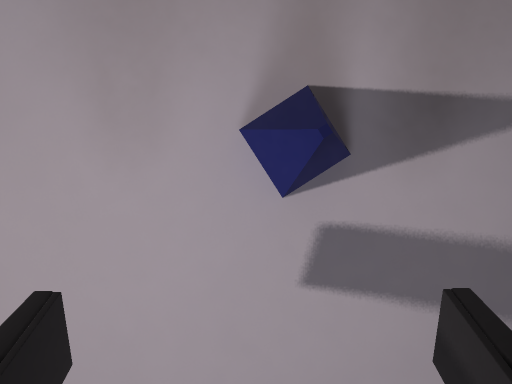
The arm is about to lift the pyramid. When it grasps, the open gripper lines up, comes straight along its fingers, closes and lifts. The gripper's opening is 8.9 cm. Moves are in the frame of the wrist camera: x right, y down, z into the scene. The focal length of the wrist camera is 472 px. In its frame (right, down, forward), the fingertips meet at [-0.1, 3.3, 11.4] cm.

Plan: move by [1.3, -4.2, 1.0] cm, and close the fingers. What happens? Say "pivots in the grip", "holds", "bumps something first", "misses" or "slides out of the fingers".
holds

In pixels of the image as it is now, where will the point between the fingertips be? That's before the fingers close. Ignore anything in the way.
[301, 156]

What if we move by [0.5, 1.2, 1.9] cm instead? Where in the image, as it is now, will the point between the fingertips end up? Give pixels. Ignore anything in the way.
[270, 349]

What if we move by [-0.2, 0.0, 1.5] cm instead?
[246, 311]
